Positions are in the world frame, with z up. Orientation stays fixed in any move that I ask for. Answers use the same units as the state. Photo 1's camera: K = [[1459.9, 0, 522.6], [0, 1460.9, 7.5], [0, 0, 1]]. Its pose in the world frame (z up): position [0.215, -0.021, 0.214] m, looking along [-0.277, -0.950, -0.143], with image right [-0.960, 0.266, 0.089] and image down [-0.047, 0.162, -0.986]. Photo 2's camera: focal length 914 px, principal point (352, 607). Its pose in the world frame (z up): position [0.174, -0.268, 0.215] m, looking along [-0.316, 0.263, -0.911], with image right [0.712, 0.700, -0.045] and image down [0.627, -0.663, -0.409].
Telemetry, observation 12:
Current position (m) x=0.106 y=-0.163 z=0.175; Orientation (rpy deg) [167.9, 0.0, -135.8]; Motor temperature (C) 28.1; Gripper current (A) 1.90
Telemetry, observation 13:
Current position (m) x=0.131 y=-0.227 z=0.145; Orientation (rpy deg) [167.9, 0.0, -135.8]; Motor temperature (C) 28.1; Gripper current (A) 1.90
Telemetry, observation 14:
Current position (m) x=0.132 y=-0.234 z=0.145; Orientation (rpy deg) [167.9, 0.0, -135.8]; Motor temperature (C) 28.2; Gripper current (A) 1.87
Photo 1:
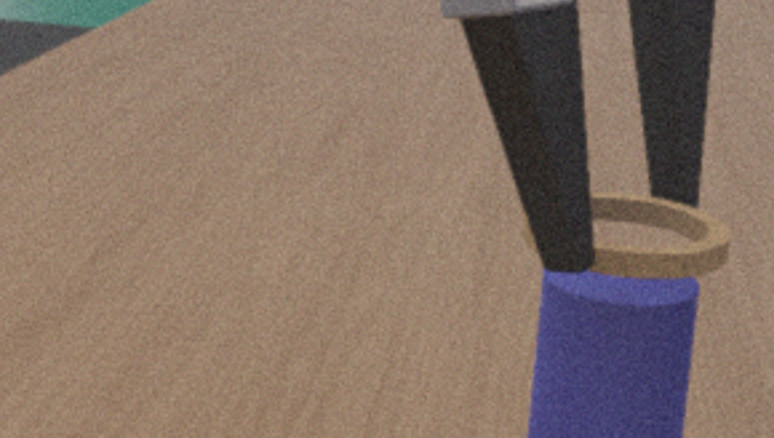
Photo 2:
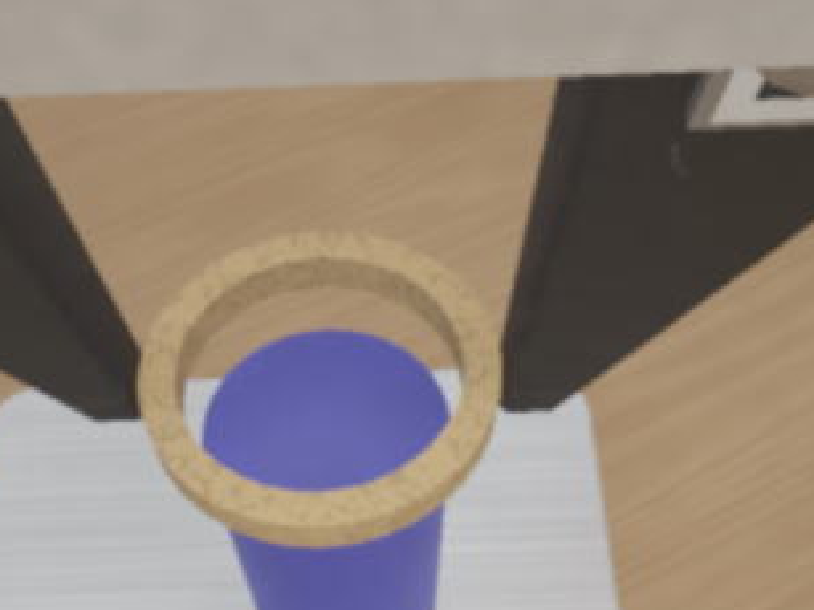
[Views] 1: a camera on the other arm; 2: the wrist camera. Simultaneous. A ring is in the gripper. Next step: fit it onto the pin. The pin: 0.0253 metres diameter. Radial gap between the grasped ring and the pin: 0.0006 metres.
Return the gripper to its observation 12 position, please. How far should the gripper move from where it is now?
x=-0.026 y=0.071 z=0.030

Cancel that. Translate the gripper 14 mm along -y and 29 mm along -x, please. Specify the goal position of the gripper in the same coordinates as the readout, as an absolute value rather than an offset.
x=0.103 y=-0.248 z=0.145
